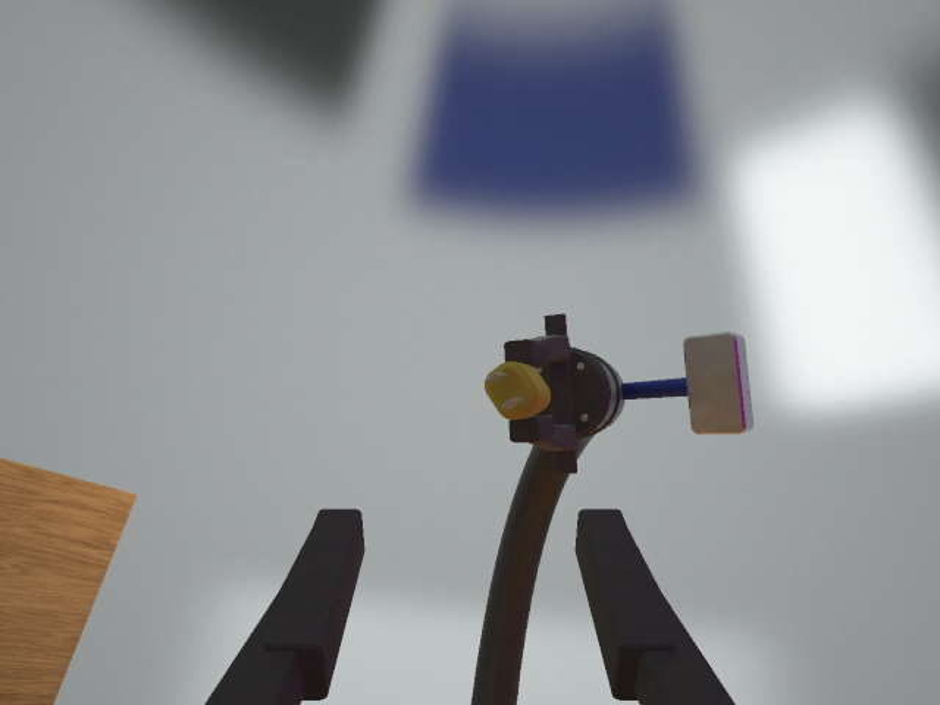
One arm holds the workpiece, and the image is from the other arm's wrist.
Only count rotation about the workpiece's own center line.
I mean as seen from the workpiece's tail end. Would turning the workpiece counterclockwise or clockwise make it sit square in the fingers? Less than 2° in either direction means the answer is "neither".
Counterclockwise
